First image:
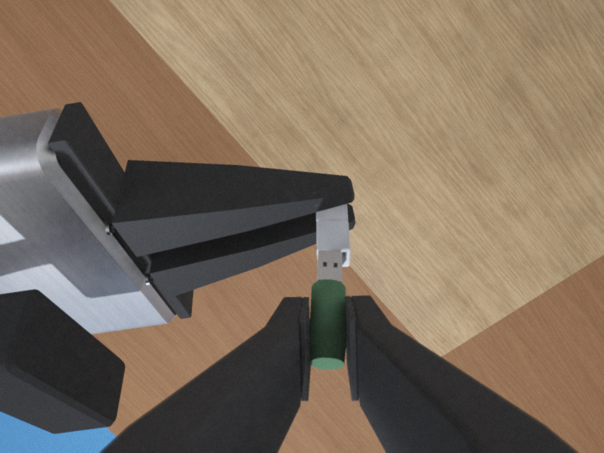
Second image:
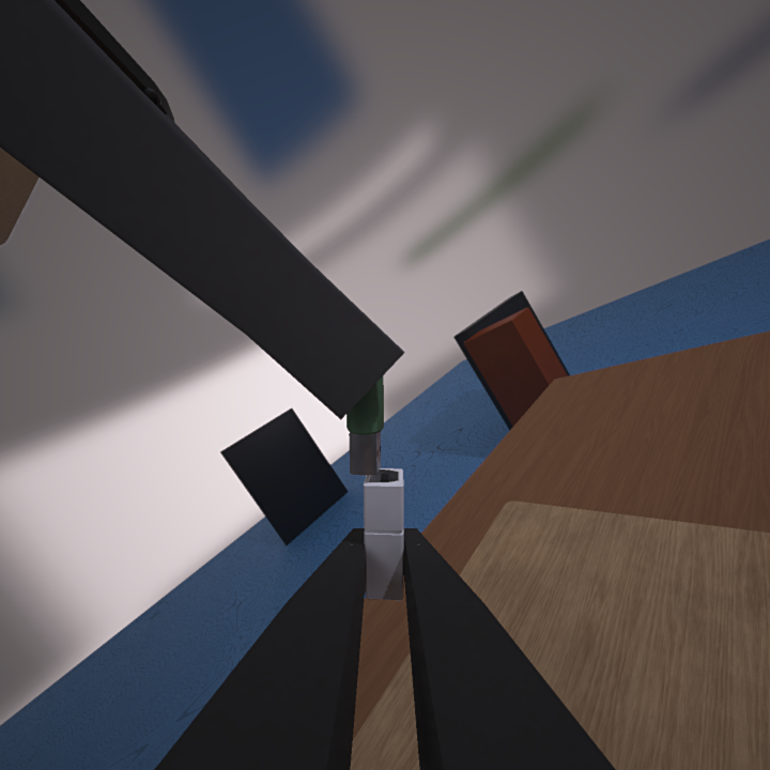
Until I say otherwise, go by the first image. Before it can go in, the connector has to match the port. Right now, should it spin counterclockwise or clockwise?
counterclockwise

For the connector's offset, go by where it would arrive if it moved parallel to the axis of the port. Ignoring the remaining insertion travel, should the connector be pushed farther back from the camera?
Yes.

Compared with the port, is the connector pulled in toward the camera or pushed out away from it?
Pulled in

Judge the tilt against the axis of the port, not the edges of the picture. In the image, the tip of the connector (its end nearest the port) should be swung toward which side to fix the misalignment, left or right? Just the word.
left

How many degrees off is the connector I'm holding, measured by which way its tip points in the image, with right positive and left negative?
2°

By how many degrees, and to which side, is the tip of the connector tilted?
2° to the right

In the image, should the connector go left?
No

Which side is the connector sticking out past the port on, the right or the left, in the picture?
left

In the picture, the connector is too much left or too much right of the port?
Too much left
